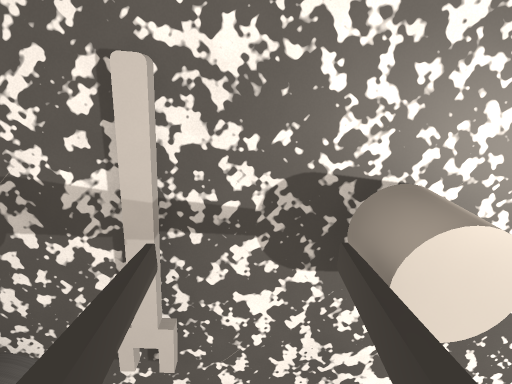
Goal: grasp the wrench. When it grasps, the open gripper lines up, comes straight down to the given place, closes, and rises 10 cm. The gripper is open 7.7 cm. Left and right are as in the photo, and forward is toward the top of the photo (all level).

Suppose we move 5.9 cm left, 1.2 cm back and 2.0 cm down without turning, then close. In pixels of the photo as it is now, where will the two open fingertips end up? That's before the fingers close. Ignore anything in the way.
(51, 255) and (207, 254)

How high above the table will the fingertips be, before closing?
0.5 cm

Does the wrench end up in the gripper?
Yes

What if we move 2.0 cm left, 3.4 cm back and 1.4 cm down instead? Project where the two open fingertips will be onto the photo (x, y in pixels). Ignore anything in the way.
(133, 299) and (286, 298)

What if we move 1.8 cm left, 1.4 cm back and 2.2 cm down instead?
(136, 256) and (287, 255)

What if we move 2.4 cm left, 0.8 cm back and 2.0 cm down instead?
(122, 247) and (278, 247)
